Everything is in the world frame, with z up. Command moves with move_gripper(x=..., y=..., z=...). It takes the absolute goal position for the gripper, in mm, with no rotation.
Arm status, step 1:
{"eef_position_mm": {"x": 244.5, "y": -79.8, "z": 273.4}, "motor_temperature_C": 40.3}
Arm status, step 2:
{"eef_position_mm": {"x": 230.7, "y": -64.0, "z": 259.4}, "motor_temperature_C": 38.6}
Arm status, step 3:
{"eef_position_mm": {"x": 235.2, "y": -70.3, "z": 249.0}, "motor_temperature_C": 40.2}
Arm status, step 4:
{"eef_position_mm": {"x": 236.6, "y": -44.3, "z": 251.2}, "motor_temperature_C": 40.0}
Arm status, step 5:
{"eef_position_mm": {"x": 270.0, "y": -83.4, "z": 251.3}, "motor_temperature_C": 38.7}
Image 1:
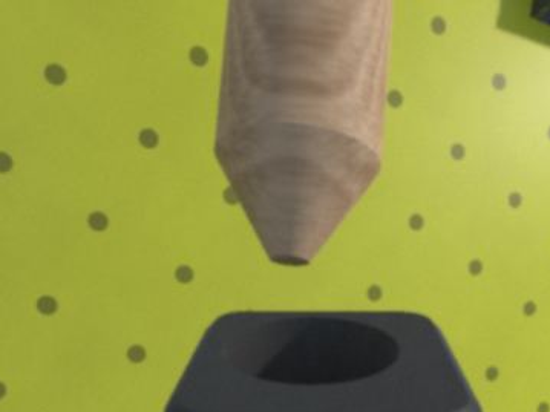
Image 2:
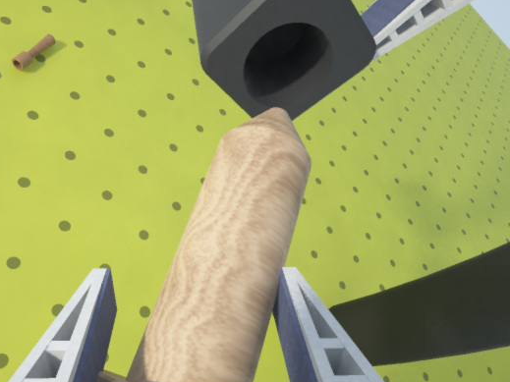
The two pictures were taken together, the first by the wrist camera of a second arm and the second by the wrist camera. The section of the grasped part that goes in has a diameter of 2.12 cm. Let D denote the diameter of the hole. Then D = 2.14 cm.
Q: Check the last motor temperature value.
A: 38.7 C
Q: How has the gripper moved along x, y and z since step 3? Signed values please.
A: {"x": 34.8, "y": -13.1, "z": 2.3}
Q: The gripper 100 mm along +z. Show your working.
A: Now at {"x": 270.0, "y": -83.4, "z": 251.3}
Move by {"x": 0.0, "y": 0.0, "z": 100.0}
x: 270.0 + 0.0 = 270.0
y: -83.4 + 0.0 = -83.4
z: 251.3 + 100.0 = 351.3
Final answer: move_gripper(x=270.0, y=-83.4, z=351.3)
